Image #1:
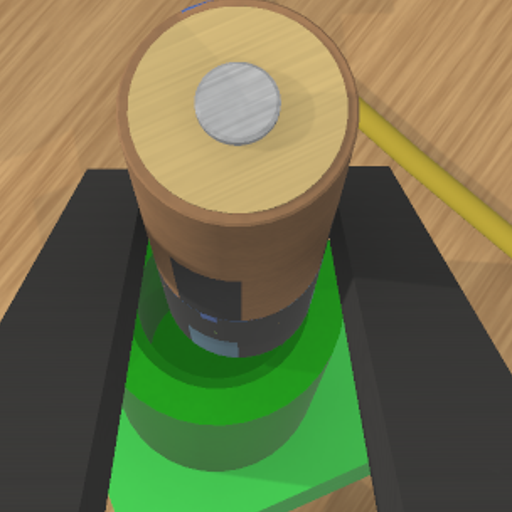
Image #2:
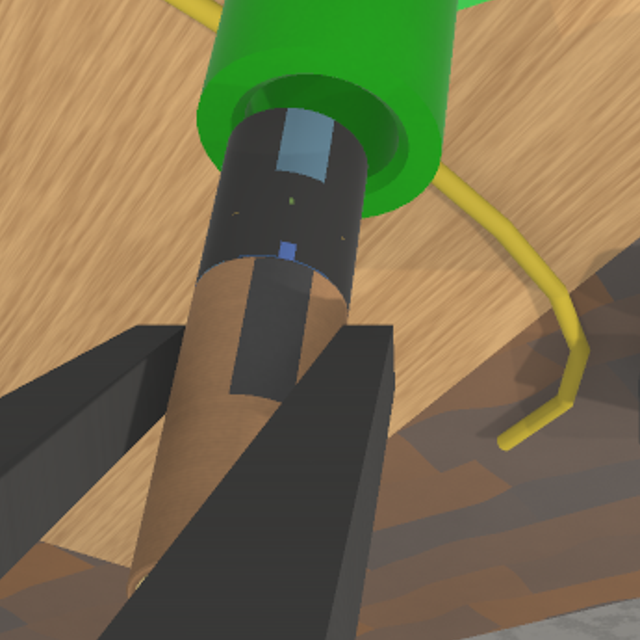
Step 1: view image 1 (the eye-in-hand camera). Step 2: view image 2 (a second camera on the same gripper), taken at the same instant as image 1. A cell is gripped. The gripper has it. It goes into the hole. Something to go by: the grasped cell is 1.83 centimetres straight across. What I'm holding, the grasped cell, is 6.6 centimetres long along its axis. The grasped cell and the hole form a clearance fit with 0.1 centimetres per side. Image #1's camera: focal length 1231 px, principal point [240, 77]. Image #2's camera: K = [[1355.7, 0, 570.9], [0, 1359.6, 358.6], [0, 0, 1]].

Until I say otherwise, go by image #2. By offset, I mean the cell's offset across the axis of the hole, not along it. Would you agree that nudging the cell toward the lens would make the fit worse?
No

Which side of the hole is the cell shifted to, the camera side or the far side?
The far side, 1.4 mm.
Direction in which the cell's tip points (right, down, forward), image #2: [0.00, -0.79, 0.62]
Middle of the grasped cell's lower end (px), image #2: [298, 158]
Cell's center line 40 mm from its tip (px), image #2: [253, 405]
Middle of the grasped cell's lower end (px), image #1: [239, 283]
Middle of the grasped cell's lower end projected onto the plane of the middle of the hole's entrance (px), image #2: [300, 143]
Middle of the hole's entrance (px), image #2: [320, 139]
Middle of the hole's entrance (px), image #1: [217, 294]
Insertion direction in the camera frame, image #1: [-0.02, 0.41, 0.91]

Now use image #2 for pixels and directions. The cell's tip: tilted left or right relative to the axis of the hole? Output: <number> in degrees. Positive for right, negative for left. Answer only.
-0.4
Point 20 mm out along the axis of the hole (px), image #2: [299, 257]
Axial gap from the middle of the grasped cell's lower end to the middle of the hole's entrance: 2.8 mm
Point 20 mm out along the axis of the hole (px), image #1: [218, 250]
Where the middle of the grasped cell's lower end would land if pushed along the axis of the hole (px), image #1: [238, 289]

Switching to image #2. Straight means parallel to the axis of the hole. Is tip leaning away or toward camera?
away

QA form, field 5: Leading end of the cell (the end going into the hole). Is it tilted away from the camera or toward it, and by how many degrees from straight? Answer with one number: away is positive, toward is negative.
3.3°

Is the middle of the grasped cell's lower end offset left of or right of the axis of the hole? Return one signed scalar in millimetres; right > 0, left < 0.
-2.4

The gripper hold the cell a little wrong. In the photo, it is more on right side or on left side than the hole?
Left side

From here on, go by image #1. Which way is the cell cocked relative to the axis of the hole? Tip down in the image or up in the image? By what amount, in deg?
Up, 3.1 deg

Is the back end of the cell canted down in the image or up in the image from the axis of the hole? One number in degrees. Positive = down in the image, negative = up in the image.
+3.1

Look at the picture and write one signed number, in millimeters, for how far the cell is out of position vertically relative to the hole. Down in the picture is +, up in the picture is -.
-0.8 mm

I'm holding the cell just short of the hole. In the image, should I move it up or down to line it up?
down

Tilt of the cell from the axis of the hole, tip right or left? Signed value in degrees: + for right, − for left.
+1.3

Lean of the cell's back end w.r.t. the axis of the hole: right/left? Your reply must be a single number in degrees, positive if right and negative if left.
-1.3
